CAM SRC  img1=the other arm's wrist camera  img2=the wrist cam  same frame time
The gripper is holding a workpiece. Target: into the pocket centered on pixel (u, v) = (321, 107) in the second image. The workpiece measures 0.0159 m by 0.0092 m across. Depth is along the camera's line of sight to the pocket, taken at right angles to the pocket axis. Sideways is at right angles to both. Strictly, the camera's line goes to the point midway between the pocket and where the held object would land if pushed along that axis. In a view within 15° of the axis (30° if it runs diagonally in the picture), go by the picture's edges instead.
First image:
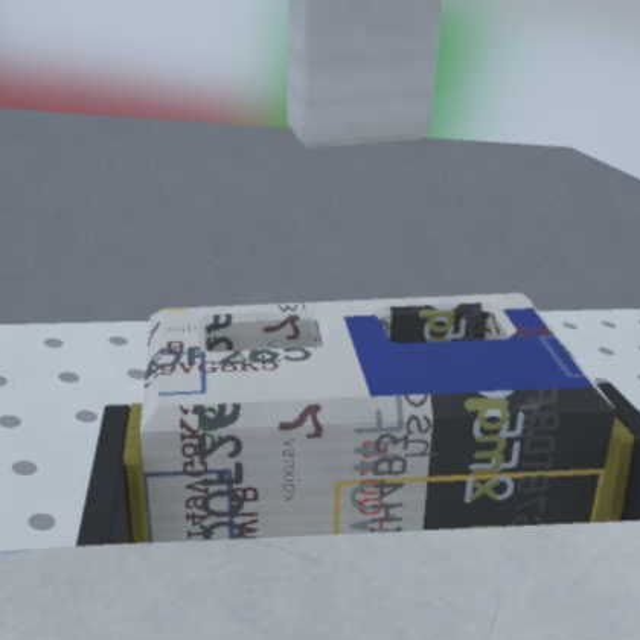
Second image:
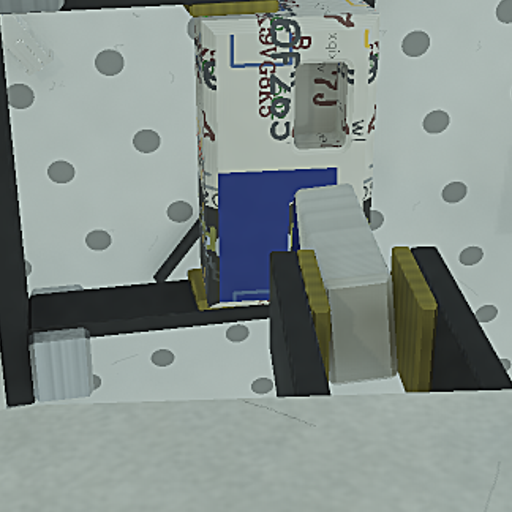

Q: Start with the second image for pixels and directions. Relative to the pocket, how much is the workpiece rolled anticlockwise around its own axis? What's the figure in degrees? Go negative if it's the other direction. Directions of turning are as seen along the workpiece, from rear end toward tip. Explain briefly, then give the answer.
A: Across its tip, its midline runs from (304, 232) to (349, 226)
Matched to the pocket, that would run from (304, 230) to (349, 229)
So it's rolled about 6° anticlockwise
Answer: 6
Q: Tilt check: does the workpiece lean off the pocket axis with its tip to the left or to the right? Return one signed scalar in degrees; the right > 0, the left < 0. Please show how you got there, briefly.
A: Tip at (326, 229)
30 mm back along its center line: (357, 324)
If it were straight, that would be at (372, 323)
The difference has a component of 13.3 px to the left
At about 7.63 px/mm, that's 13.3 / 7.63 = 1.7 mm
Its rear end leans asin(1.7 / 30) = 3° that way, so its tip points to the right
Answer: 3
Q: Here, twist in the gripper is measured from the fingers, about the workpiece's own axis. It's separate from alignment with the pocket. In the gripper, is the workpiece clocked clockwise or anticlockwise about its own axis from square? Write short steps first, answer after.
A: Across its tip, its midline runs from (304, 232) to (349, 226)
Square in the fingers, that would run from (304, 230) to (349, 228)
So it's rolled about 6° anticlockwise
Answer: anticlockwise
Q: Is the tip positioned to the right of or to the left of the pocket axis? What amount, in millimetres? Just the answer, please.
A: 9.6 mm left
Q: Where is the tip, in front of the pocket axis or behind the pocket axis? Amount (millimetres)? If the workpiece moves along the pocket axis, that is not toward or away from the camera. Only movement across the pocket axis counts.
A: 7.9 mm behind
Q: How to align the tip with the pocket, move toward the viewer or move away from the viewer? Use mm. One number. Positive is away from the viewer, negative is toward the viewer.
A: -7.9
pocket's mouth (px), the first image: (262, 330)
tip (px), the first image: (356, 133)
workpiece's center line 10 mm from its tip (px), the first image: (361, 49)
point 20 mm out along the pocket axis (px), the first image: (260, 194)
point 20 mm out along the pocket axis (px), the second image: (345, 143)
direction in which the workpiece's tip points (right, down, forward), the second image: [-0.02, -0.37, 0.93]
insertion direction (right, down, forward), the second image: [-0.09, -0.37, 0.93]
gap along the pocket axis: 28.6 mm
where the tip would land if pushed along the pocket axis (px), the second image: (296, 167)
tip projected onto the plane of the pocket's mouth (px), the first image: (349, 341)
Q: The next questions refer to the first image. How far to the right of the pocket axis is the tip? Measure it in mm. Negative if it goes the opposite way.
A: 12.0
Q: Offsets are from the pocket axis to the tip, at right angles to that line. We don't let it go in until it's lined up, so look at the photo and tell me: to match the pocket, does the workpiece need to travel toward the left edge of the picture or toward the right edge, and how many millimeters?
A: Toward the left edge, 12.0 mm
